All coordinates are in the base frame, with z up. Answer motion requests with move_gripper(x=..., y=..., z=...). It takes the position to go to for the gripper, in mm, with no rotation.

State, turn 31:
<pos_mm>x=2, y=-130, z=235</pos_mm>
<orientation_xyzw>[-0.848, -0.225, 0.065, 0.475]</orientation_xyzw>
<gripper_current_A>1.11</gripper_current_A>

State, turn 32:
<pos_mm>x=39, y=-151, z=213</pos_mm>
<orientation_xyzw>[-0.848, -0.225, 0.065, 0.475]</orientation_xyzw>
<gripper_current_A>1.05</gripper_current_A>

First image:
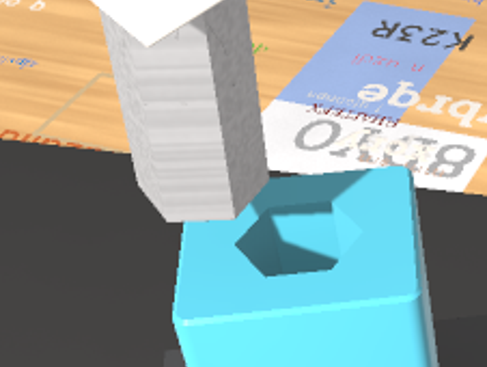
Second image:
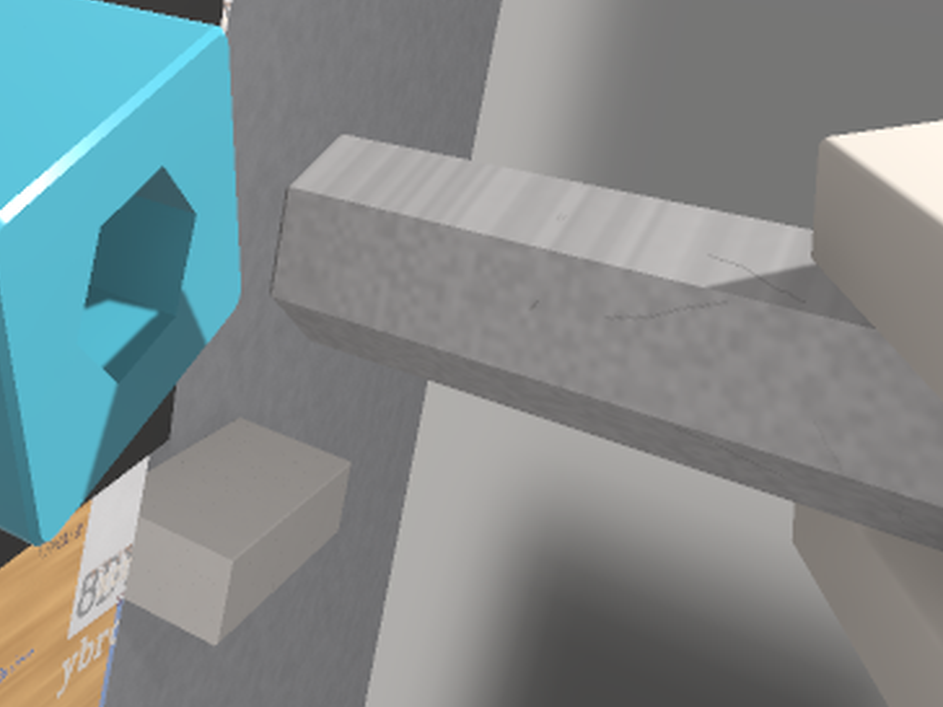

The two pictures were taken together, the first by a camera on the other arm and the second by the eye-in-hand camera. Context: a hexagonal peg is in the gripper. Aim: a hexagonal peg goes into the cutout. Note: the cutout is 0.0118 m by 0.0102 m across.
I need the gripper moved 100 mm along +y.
move_gripper(x=39, y=-51, z=213)
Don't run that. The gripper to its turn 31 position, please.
move_gripper(x=2, y=-130, z=235)
